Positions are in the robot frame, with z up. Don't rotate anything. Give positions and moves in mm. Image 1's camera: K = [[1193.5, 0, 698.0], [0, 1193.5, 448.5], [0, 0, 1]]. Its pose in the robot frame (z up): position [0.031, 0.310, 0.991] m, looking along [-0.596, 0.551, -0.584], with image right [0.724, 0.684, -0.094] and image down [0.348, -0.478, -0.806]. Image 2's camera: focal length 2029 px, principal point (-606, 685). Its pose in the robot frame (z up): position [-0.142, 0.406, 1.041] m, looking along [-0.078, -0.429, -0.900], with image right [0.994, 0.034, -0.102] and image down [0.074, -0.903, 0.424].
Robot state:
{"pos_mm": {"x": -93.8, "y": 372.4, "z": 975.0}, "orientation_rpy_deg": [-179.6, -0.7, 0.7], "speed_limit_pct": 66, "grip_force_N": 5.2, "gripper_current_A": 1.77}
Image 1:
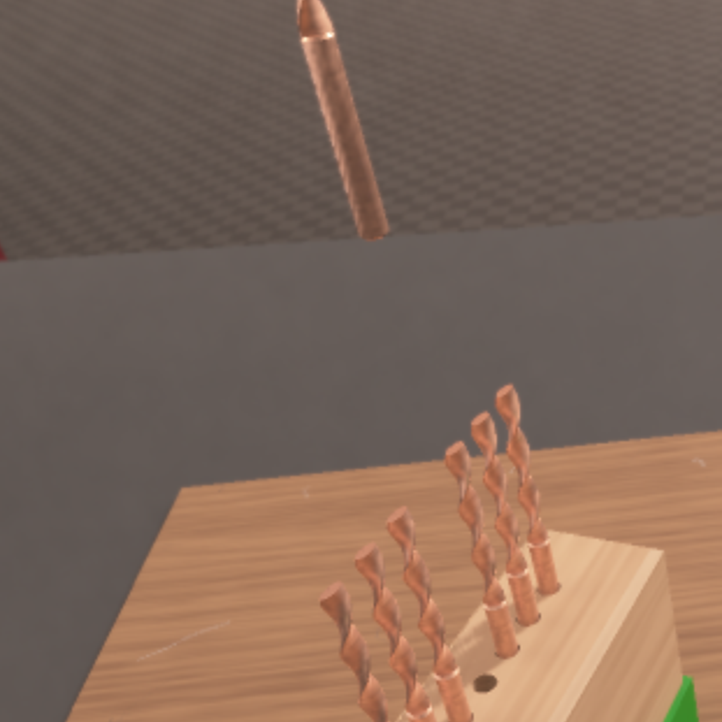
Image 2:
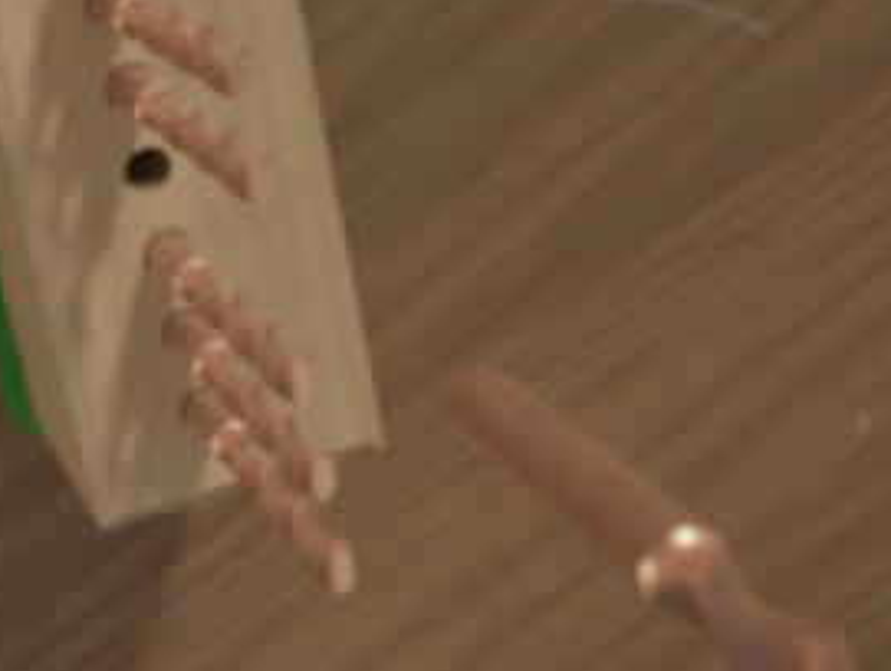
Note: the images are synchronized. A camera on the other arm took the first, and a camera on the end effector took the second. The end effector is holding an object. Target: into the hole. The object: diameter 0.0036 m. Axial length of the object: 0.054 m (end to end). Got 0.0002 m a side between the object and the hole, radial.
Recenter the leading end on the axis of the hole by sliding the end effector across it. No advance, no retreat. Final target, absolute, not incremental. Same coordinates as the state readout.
{"x": -93.4, "y": 369.8, "z": 975.0}

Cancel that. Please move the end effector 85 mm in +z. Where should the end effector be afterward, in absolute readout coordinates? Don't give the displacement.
{"x": -93.8, "y": 372.4, "z": 1060.0}
